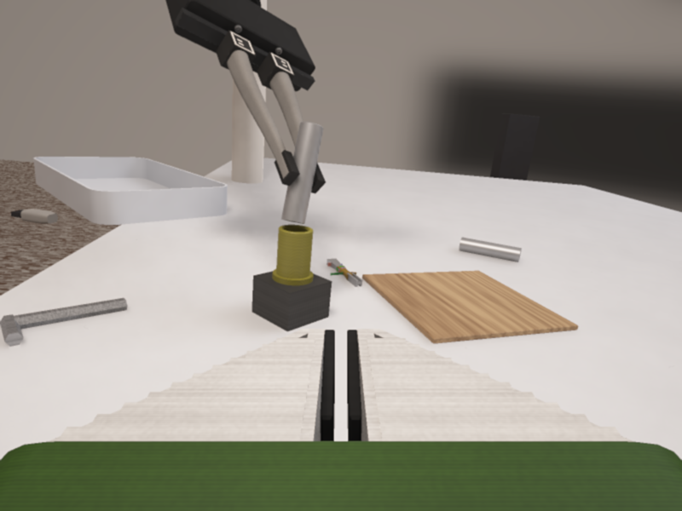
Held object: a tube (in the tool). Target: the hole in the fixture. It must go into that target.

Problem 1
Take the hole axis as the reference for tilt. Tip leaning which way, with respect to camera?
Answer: Toward the camera.
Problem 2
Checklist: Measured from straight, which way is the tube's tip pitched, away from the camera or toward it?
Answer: The tip is pitched 15° toward the camera.
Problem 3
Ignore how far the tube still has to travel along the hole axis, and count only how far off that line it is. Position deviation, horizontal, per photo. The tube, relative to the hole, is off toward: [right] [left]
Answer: Left
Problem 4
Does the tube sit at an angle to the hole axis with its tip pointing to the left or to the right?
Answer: left
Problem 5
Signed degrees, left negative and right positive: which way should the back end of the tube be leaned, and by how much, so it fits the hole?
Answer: -7°
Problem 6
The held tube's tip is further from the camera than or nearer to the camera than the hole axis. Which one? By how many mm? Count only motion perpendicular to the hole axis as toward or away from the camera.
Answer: Can't tell exactly from this view: probably between 2.0 mm nearer and 9.0 mm further. I'd look again from closer, or from another side.
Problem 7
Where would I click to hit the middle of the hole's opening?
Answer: [296, 228]
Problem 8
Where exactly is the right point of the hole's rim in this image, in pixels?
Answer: [308, 229]
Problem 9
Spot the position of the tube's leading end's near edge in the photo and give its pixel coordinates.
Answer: [293, 221]
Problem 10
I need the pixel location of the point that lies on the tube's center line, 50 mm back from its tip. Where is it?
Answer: [309, 137]
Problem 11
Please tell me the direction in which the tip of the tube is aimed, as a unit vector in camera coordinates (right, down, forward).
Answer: [-0.19, 0.98, 0.02]
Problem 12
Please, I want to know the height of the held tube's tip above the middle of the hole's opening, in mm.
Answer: 3.4 mm
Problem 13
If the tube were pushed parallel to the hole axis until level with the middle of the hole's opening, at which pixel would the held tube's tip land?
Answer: [292, 227]
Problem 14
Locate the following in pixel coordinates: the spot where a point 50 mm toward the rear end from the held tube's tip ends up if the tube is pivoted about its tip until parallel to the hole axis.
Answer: [298, 133]
